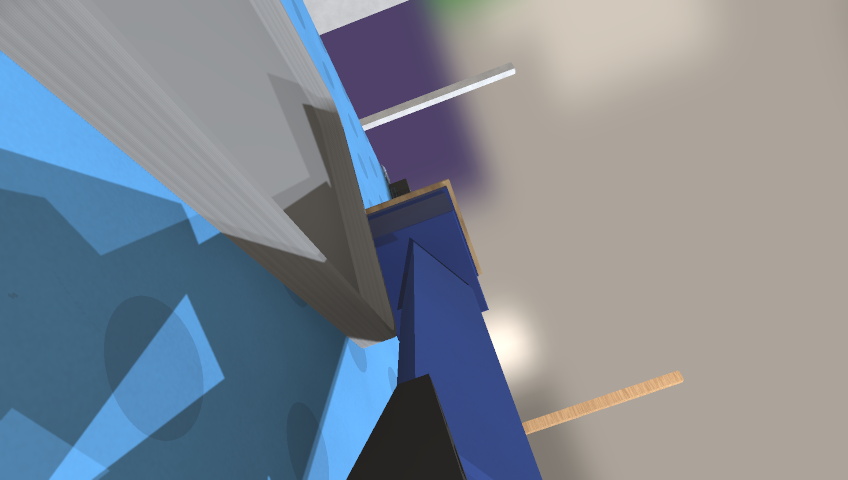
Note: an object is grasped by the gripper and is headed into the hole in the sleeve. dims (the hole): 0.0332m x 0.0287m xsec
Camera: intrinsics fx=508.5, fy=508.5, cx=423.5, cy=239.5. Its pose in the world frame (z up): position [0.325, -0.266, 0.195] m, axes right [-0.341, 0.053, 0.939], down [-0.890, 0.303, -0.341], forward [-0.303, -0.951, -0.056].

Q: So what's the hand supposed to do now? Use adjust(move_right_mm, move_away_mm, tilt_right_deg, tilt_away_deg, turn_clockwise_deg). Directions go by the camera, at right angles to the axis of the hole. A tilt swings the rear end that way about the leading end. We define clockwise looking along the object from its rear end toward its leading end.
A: adjust(-1.4, 0.4, 0, 0, 0)

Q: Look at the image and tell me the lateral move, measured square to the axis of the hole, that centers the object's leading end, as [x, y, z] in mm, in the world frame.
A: [0.0, 0.0, -1.5]

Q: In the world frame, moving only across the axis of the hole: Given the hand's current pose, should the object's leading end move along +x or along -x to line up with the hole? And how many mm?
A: 0.0 mm

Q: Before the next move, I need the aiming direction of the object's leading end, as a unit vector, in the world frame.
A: [-0.09, -1.00, 0.00]

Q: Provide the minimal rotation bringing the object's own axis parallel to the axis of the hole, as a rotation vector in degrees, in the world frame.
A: [0, 0, 0]

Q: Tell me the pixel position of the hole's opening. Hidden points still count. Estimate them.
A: x=425, y=277

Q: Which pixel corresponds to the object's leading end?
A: x=429, y=281

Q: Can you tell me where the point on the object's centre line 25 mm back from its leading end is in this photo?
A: x=431, y=302

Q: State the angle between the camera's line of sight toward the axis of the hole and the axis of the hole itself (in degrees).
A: 17

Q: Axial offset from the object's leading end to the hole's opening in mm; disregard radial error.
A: 6.7 mm

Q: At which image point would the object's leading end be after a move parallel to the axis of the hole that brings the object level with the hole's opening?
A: x=428, y=276

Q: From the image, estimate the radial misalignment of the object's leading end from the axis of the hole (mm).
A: 1.5
